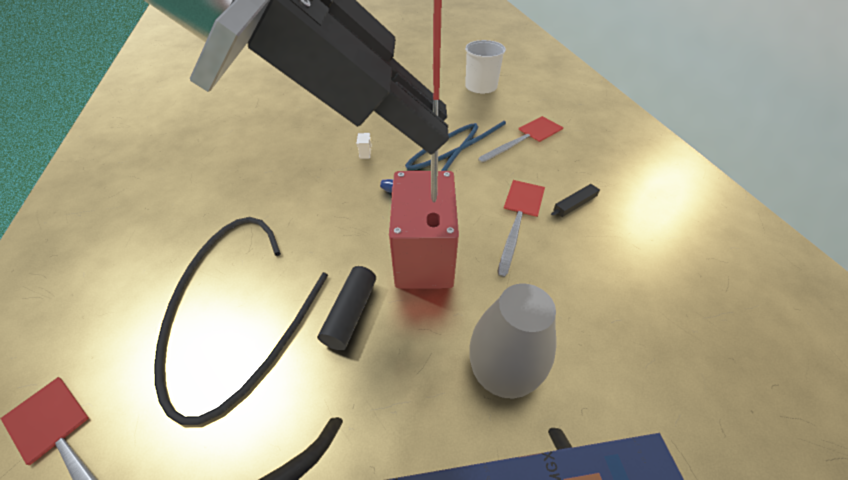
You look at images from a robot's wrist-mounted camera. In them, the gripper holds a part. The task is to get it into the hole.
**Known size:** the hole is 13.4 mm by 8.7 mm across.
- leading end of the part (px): [433, 199]
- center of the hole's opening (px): [433, 219]
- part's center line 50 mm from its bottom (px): [435, 126]
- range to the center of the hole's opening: 24.5 cm
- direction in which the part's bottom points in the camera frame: [0.01, 0.66, 0.75]
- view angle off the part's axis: 47°
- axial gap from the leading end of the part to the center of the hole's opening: 19.5 mm
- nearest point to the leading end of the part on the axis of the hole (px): [433, 197]
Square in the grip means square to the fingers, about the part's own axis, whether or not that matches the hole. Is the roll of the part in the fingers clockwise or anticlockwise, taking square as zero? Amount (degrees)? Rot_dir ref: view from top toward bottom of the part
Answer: 0°
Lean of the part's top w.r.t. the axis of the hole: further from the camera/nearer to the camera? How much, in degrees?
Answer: 0°
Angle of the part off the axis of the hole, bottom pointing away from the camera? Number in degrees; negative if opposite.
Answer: 0
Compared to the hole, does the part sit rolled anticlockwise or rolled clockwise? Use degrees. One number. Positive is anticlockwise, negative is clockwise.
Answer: 0
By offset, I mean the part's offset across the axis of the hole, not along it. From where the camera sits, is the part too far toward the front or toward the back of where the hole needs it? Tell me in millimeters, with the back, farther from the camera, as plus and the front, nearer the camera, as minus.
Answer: -2.0 mm
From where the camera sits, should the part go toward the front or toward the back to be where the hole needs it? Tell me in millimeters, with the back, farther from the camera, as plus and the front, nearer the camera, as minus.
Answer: +2.0 mm
